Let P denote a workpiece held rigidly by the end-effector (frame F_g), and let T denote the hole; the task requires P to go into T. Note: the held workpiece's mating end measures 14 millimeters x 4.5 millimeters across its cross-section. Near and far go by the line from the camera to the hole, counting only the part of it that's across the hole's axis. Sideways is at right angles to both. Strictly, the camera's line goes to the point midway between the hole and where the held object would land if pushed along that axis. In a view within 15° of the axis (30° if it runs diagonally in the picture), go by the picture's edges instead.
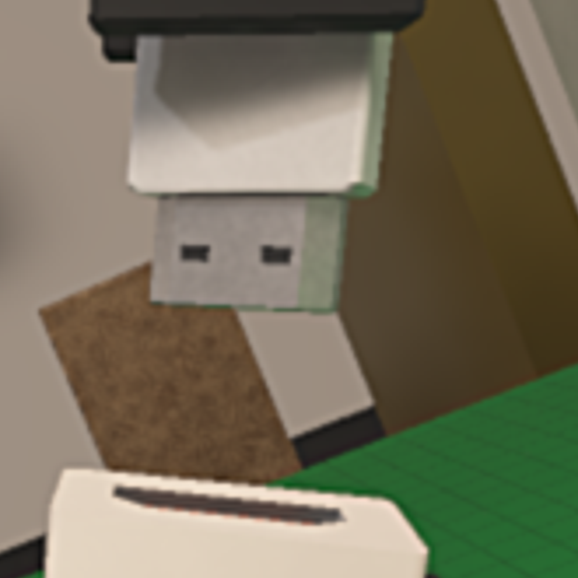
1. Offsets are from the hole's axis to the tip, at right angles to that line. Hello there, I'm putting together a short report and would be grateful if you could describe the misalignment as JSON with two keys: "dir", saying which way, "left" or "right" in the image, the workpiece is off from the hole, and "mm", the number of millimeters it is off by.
{"dir": "left", "mm": 0.7}
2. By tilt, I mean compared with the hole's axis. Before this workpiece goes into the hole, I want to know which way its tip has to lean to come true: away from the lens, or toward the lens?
Away from the lens
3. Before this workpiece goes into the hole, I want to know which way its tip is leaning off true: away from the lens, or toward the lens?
Toward the lens
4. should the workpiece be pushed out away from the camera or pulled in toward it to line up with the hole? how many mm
pulled in toward the camera, 19.1 mm
